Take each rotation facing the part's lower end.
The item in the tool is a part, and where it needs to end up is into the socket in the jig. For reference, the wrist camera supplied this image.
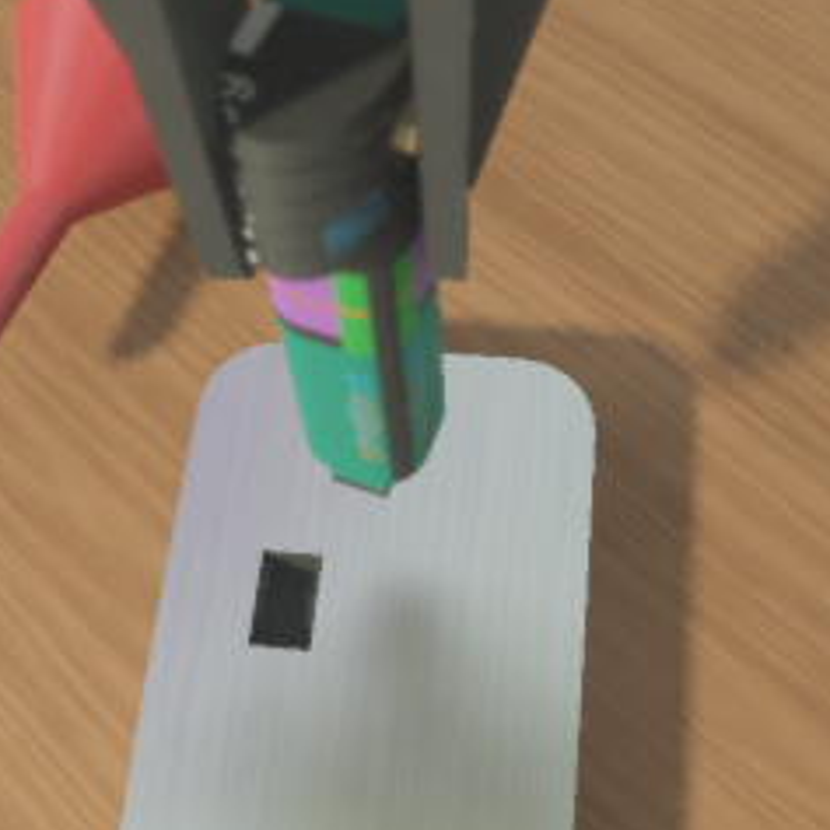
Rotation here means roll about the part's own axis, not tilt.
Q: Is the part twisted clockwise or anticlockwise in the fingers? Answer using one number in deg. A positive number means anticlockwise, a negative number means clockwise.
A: 19.4
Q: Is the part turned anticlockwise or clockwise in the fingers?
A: Anticlockwise
